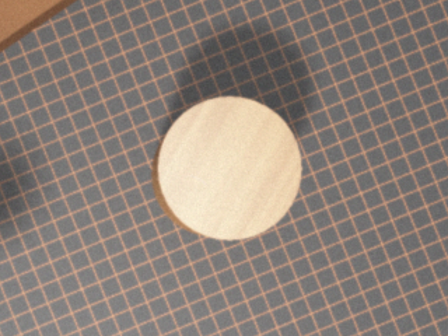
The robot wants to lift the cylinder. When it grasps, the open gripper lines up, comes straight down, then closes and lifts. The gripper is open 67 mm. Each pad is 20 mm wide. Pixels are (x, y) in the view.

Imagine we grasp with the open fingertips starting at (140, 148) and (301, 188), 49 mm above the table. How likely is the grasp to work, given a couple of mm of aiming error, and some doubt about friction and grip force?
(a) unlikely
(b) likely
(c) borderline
b
